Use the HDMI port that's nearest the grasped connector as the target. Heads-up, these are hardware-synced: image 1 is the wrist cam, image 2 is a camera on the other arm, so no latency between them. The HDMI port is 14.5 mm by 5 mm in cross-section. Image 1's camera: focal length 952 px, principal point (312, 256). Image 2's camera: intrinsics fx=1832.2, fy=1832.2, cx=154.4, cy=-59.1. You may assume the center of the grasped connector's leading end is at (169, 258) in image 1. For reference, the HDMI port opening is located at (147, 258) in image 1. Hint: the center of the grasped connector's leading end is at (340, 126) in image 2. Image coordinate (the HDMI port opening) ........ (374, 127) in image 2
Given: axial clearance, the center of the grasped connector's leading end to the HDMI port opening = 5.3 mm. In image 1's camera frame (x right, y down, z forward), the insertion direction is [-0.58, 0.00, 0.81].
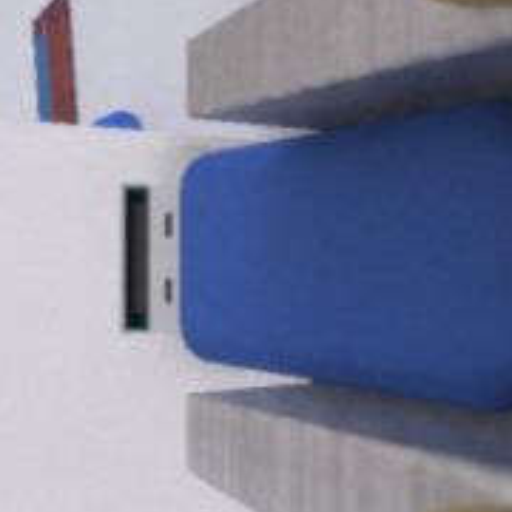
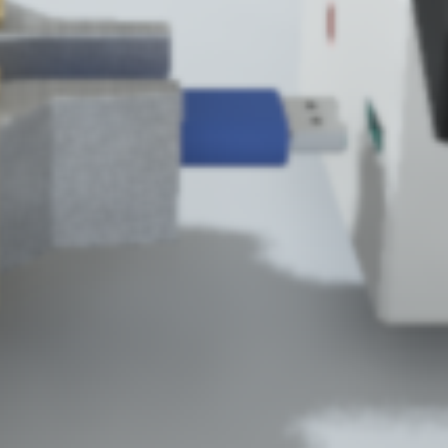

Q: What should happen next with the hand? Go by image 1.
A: It's lined up and straight, so push it straight in.
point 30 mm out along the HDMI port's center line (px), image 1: (318, 258)
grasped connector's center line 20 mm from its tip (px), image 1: (283, 257)
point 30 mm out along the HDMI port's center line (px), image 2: (181, 127)
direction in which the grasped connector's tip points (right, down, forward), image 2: [1.00, 0.00, 0.06]
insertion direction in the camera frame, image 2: [1.00, 0.00, 0.06]
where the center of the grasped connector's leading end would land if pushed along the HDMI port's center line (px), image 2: (374, 126)
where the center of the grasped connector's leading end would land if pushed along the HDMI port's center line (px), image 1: (145, 258)

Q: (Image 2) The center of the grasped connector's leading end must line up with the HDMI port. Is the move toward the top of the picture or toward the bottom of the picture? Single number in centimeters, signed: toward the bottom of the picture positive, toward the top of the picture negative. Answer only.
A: 0.0
